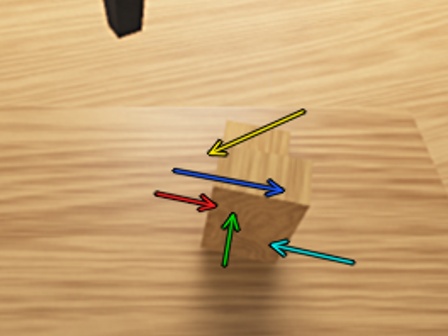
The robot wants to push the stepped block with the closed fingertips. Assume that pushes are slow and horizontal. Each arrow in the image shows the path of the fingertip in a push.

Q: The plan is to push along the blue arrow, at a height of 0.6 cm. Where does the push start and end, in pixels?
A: From (174, 170) to (281, 190)

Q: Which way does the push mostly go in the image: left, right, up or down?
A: right

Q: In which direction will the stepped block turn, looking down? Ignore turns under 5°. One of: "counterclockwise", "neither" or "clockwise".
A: clockwise
